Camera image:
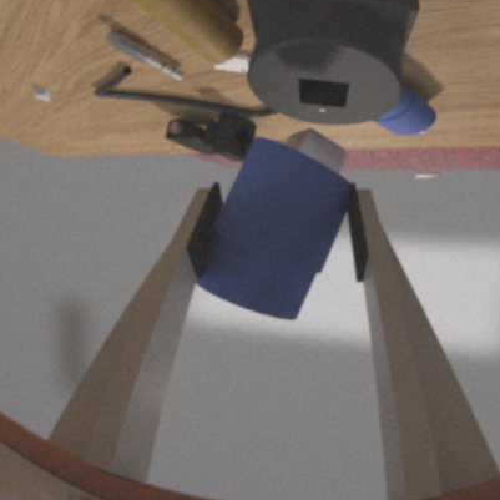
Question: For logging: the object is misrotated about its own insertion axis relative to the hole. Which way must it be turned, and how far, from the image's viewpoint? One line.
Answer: counterclockwise 31 degrees

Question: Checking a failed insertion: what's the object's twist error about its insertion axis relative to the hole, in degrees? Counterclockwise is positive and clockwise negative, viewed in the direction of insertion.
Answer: -31°

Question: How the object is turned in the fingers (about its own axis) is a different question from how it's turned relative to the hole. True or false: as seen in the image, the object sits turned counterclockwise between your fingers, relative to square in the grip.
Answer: False

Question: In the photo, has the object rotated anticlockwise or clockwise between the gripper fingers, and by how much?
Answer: It has rotated 30° clockwise between the fingers.

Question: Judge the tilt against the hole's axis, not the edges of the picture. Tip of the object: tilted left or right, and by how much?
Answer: Right by 16°

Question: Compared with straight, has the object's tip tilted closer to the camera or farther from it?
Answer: Closer to the camera.

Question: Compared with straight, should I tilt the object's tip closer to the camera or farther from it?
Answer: Farther from the camera.

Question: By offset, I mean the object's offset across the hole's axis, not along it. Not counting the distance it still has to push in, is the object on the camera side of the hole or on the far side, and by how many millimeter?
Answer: On the far side, 6.4 mm.
